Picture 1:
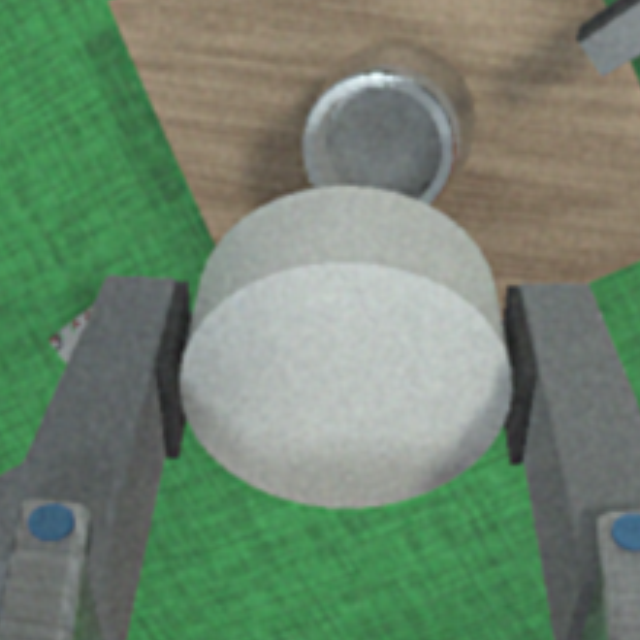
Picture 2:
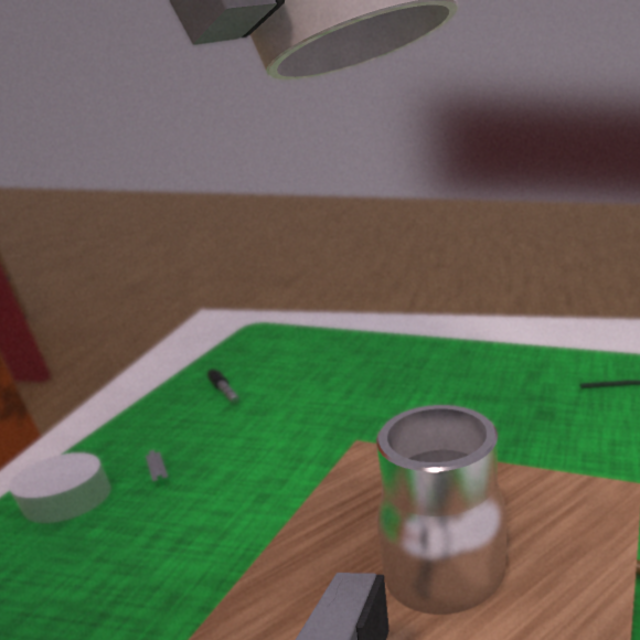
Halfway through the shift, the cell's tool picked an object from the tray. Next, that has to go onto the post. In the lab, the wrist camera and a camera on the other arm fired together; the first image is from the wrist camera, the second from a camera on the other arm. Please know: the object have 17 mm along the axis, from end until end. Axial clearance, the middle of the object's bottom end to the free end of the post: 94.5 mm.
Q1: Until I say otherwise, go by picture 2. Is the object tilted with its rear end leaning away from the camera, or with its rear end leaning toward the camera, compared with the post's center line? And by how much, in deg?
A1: 9° away
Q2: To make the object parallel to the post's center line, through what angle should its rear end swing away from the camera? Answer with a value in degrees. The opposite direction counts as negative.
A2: -9
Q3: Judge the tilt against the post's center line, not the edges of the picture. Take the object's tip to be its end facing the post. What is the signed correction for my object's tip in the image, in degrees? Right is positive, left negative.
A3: -18°
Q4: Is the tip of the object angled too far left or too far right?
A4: Too far right
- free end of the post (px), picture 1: [377, 149]
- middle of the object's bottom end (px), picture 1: [347, 313]
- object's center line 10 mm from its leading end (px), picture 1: [346, 359]
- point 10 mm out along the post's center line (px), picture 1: [372, 156]
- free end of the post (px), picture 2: [437, 433]
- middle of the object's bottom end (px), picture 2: [364, 43]
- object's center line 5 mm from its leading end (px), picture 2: [353, 14]
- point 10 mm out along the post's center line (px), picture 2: [435, 404]
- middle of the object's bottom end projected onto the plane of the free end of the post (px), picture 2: [403, 434]
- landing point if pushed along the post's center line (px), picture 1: [407, 182]
